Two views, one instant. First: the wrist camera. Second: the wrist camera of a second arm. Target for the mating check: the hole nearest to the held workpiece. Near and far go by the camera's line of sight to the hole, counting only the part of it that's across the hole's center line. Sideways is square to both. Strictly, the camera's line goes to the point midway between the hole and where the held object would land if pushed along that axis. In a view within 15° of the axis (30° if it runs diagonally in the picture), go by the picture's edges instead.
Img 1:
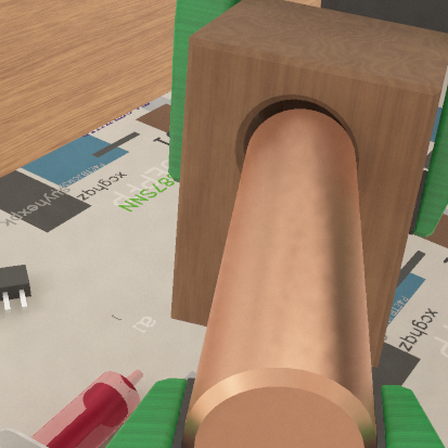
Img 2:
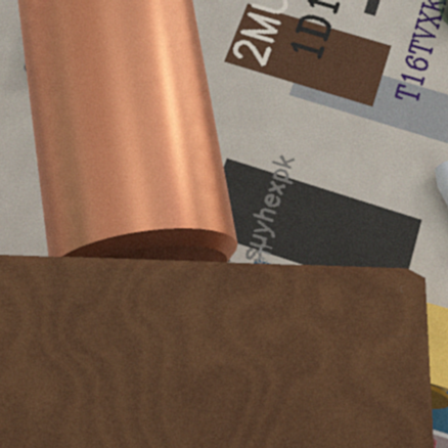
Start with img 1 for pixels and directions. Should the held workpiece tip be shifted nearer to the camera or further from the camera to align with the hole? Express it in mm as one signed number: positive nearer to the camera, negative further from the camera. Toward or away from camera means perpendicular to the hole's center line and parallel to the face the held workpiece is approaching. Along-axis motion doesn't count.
-2.4

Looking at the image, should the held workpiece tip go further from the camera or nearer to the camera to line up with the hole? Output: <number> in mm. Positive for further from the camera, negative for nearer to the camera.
+2.4

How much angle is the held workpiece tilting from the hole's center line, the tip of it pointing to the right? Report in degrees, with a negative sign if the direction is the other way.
-10

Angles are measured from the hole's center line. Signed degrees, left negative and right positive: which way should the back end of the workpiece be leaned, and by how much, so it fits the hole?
-10°

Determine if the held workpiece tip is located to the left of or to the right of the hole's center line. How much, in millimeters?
Right, 1.5 mm

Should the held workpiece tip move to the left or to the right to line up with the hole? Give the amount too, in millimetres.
Left, 1.5 mm
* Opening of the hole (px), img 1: (296, 156)
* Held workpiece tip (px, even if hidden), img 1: (301, 158)
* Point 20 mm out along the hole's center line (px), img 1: (279, 183)
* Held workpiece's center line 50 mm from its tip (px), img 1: (294, 245)
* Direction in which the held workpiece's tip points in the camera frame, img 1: [0.00, -0.51, 0.86]
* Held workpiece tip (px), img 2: (146, 273)
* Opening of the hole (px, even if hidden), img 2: (159, 304)
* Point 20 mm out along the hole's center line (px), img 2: (164, 189)
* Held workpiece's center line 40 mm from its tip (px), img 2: (113, 55)
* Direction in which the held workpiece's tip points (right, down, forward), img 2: [0.16, 0.96, -0.24]
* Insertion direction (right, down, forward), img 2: [-0.03, 0.97, -0.25]
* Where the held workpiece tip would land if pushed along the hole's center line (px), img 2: (145, 301)
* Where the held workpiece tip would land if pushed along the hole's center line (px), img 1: (304, 152)
